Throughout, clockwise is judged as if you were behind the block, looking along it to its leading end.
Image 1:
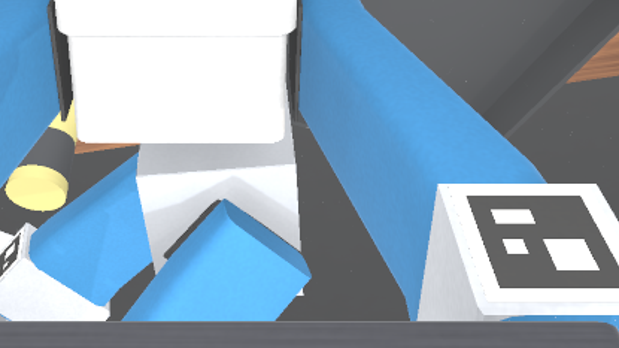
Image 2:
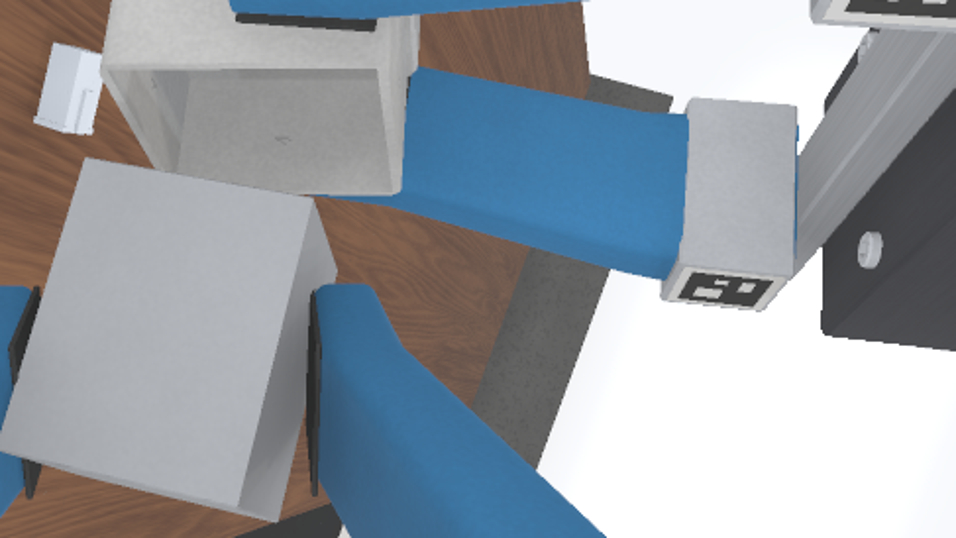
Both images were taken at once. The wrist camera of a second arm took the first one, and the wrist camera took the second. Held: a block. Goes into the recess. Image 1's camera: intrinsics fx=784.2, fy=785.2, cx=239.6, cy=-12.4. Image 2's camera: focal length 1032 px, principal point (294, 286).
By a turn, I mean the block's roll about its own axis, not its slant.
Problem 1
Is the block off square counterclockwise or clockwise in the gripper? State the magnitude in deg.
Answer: counterclockwise, 10°

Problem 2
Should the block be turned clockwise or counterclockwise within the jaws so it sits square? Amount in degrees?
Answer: clockwise, 10°
